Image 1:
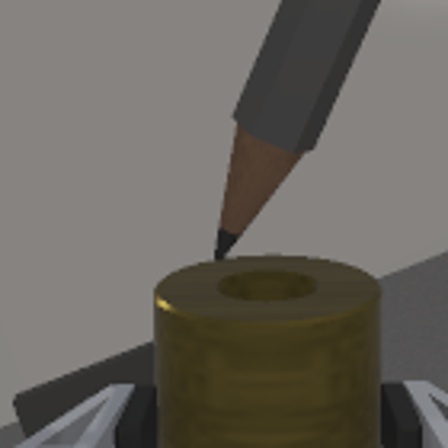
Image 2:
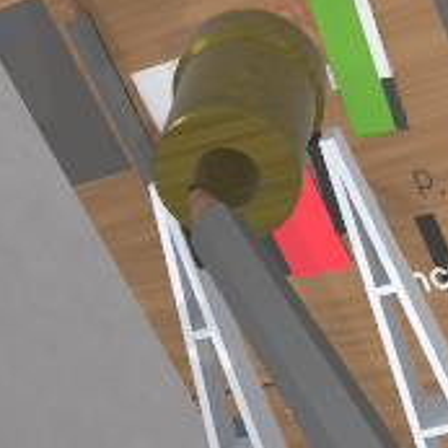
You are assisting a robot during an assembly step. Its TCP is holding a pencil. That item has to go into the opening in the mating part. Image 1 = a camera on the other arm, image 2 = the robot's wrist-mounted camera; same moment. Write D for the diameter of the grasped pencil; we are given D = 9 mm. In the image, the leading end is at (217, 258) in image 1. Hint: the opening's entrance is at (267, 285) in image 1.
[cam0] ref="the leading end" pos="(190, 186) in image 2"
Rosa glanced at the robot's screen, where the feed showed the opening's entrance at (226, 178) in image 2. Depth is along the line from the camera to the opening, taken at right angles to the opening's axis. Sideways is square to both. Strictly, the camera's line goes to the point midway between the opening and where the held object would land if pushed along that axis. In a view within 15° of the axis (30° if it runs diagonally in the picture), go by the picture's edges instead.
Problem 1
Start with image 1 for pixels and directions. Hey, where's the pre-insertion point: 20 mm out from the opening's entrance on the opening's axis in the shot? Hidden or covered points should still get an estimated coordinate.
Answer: (264, 93)
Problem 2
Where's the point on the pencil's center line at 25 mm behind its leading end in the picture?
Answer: (312, 41)
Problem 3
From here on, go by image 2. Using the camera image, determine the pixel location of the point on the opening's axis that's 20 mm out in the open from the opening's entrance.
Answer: (208, 243)
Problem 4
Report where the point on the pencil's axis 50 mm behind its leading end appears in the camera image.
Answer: (295, 352)
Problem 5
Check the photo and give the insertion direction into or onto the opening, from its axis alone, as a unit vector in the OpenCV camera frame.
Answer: [0.00, -0.62, 0.79]
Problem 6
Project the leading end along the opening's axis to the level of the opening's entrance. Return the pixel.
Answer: (193, 179)
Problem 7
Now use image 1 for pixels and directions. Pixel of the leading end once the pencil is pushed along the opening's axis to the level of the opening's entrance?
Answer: (218, 282)
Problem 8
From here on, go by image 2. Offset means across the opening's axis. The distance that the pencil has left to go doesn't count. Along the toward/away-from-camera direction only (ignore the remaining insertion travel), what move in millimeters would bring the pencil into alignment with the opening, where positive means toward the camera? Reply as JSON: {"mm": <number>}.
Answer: {"mm": 2}
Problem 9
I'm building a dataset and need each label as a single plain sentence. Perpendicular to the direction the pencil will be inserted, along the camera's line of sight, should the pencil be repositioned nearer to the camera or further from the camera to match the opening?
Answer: It should be repositioned nearer to the camera.
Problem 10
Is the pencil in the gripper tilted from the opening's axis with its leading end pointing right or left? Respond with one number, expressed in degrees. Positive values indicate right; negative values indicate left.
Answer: -22
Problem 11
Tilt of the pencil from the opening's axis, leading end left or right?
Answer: left
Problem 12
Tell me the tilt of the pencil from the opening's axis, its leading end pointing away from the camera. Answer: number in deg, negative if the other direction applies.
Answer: 10
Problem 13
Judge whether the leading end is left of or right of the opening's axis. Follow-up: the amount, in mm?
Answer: left, 5 mm
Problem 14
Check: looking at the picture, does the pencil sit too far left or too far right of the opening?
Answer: Too far left
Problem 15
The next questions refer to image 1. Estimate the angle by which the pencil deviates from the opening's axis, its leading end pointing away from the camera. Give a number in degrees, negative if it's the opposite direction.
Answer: 7
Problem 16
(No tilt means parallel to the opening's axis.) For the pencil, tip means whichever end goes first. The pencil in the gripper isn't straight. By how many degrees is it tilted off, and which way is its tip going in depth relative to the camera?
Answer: 7°, tip away from the camera
